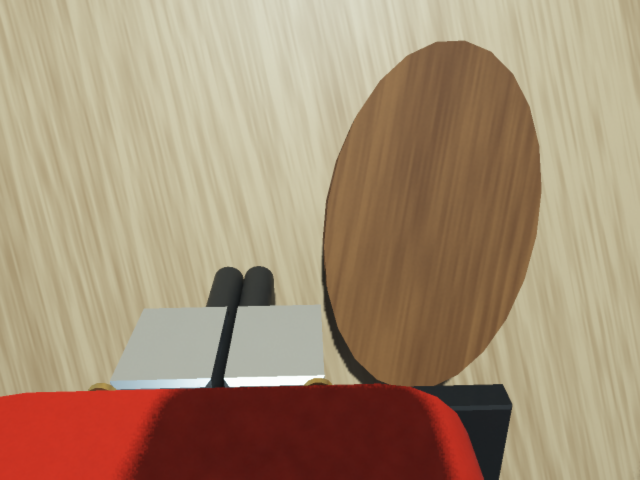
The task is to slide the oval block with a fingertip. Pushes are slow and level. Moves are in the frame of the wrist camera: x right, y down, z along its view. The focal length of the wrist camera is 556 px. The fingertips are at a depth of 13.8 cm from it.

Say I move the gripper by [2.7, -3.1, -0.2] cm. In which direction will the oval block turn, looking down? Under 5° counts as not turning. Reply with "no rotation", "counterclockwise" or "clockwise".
clockwise

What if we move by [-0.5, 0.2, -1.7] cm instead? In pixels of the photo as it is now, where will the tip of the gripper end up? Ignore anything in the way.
[211, 314]
